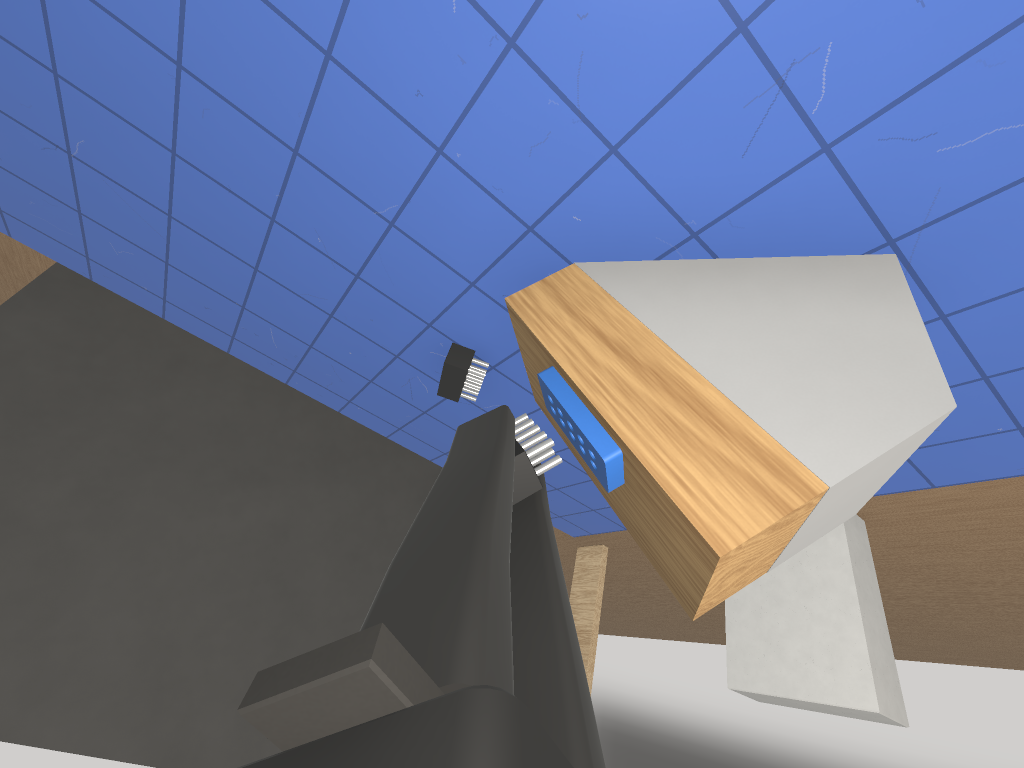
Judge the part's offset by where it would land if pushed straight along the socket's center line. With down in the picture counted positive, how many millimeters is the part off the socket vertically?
-4 mm
